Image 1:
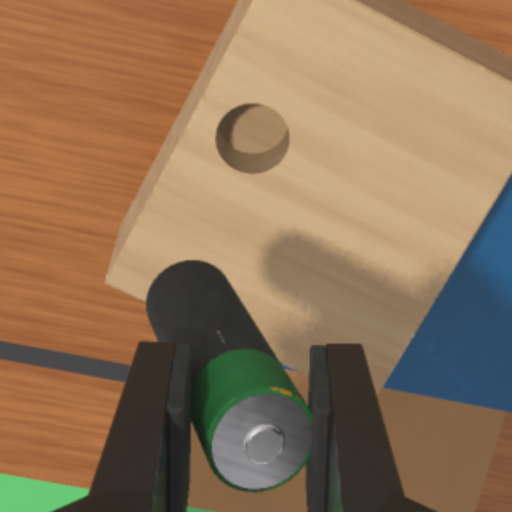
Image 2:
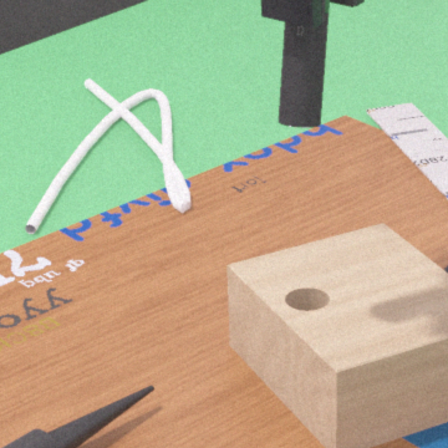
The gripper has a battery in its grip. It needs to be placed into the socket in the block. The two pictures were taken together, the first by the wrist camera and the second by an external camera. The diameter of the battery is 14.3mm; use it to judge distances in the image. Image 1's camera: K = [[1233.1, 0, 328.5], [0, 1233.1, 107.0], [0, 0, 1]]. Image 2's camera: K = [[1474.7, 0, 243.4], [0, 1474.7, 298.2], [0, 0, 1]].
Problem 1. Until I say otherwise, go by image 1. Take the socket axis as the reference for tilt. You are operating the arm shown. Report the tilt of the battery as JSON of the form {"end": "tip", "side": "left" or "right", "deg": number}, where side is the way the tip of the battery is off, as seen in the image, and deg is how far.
{"end": "tip", "side": "left", "deg": 14}
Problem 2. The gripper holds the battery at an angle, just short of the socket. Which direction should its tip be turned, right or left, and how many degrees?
Right, 14 degrees
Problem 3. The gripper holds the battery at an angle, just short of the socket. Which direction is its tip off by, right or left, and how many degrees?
Left, 14 degrees
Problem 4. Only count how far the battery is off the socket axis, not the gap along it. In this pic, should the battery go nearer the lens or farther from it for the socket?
Nearer
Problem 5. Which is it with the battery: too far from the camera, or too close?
Too far from the camera, 4.5 mm.
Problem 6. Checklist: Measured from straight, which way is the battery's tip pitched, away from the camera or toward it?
The tip is pitched 5° away from the camera.
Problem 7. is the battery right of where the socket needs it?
no
